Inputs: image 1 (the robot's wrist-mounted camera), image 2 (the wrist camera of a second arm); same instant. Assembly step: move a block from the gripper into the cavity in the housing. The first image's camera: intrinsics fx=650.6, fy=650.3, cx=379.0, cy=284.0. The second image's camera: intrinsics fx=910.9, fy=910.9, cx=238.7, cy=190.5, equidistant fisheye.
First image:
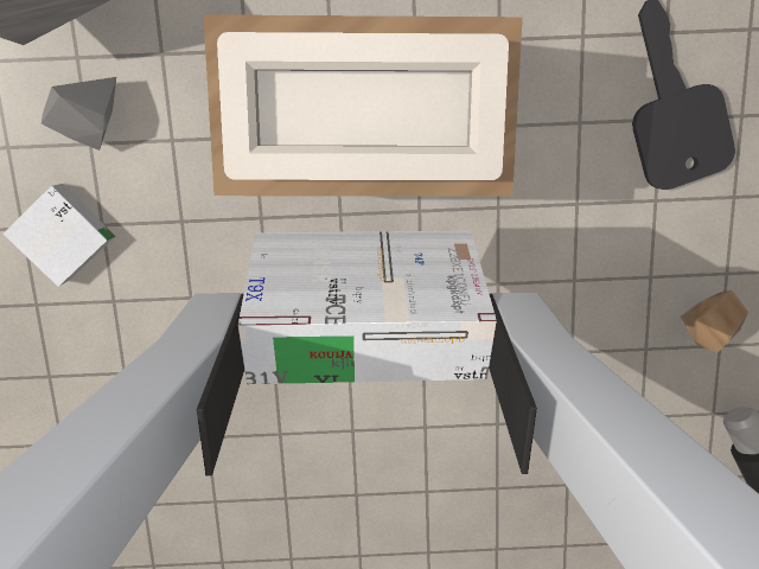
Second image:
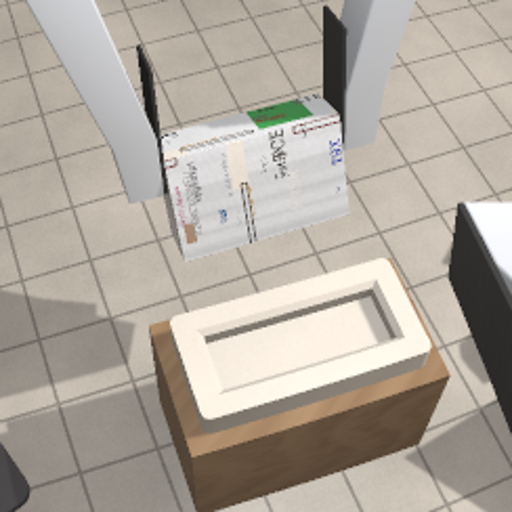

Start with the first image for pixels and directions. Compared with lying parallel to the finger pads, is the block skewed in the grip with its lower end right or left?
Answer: left

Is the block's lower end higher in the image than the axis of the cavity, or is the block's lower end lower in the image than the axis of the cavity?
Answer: lower

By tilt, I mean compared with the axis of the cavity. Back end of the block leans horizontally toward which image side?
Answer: Right

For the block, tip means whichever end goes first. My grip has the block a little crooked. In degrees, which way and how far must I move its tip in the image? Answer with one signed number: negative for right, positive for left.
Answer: -2°

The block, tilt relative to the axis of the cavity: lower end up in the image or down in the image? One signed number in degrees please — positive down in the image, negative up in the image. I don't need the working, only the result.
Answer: -23
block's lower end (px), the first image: (363, 260)
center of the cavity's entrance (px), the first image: (363, 108)
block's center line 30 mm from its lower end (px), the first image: (368, 352)
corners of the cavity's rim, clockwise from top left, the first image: (253, 68), (473, 70), (470, 146), (256, 146)
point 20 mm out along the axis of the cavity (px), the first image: (363, 107)
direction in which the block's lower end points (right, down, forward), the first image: [-0.05, -0.61, 0.79]
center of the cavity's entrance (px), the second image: (301, 334)
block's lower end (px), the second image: (260, 224)
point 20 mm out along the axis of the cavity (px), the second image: (306, 294)
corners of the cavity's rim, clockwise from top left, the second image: (203, 333), (373, 285), (397, 334), (222, 387)
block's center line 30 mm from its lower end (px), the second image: (244, 127)
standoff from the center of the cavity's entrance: 6.0 mm
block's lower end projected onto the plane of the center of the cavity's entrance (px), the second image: (259, 237)
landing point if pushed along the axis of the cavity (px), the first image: (364, 254)

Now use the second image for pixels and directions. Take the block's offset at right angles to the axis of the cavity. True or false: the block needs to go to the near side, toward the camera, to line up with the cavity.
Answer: True

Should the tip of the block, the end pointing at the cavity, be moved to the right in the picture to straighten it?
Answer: No

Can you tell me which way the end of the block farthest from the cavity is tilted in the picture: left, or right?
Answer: Left

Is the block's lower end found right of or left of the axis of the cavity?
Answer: left

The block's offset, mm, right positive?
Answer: -13.5 mm
